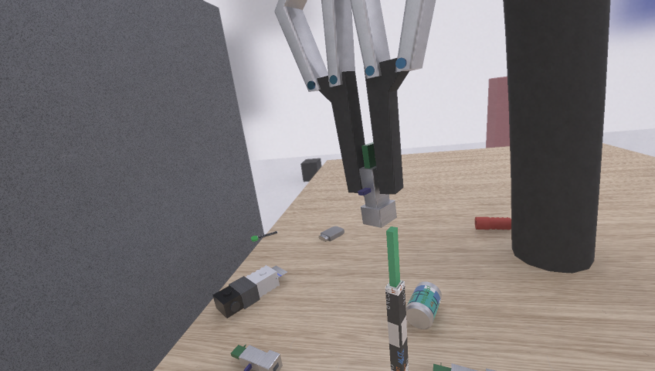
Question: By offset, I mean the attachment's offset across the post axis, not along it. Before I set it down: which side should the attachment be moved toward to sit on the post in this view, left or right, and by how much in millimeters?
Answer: Right, 6.5 millimeters
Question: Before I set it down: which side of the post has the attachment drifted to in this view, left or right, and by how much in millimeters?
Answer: Left, 6.5 millimeters
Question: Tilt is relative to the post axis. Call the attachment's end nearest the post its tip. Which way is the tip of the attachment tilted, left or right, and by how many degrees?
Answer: Right, 3.2 degrees
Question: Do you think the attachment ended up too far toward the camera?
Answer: No
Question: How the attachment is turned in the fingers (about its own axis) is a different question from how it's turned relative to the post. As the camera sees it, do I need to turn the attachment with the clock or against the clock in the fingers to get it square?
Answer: against
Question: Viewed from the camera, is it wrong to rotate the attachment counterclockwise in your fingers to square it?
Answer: No
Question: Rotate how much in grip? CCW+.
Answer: +10.3°
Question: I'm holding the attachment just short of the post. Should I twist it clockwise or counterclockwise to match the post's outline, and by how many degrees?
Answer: Counterclockwise, 10.3 degrees.
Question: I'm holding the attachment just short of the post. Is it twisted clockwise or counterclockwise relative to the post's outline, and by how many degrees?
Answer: Clockwise, 10.3 degrees.
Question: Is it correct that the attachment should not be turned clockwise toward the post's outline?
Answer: Yes
